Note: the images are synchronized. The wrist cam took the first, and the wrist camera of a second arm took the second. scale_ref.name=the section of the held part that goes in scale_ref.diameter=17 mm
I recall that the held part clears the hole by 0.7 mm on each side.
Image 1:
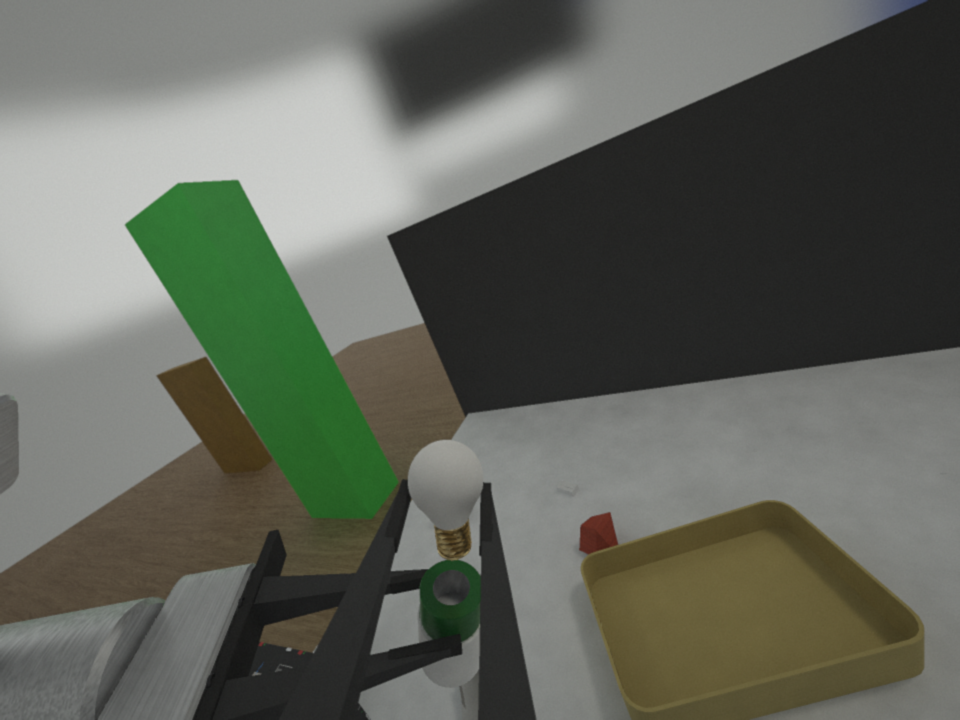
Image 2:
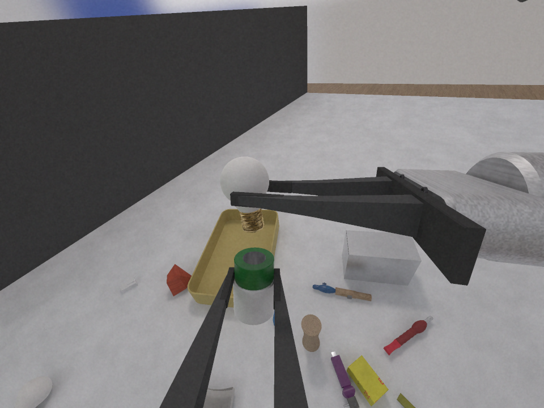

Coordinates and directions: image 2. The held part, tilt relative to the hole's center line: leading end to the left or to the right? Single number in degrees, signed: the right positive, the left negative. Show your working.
Leading end at (253, 227)
50 mm back along its center line: (241, 163)
If it were straight, that would be at (253, 161)
The difference has a component of 11.9 px to the left
At about 1.46 px/mm, that's 11.9 / 1.46 = 8.2 mm
Its rear end leans asin(8.2 / 50) = 9° that way, so its leading end points to the right
Final answer: 9

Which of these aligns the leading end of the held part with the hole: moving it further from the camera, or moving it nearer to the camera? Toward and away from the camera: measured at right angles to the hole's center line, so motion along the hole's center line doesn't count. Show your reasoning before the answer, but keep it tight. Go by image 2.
Image 2: leading end at (253, 227), hole at (254, 257)
Image 1: leading end at (454, 547), hole at (451, 586)
Let g be the gap along the axis, d the offset away from image 2's camera, and s the offset to the right in image 2
s ≈ -0.5 mm
In image 2 it looks 22.4 mm out along the axis: 0.84 g + 0.55 d = 22.4
In image 1 it looks 1.6 mm across the axis (right is positive): 0.98 d + 0.21 s = 1.6
Solving: g = 25.5 mm, d = 1.7 mm
Final answer: nearer

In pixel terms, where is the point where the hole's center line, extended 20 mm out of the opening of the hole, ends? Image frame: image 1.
(451, 558)

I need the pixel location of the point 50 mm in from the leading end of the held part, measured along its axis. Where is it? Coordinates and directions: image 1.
(442, 453)

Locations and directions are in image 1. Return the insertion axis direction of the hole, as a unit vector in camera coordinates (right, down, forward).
[-0.02, 0.93, 0.38]

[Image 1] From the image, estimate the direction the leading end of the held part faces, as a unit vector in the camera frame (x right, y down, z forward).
[0.09, 0.96, 0.25]

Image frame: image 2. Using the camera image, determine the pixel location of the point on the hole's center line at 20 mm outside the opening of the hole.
(254, 235)

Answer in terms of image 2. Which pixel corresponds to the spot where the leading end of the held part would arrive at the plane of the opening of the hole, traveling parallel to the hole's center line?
(253, 256)

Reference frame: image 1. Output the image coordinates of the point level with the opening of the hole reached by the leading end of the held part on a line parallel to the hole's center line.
(454, 584)
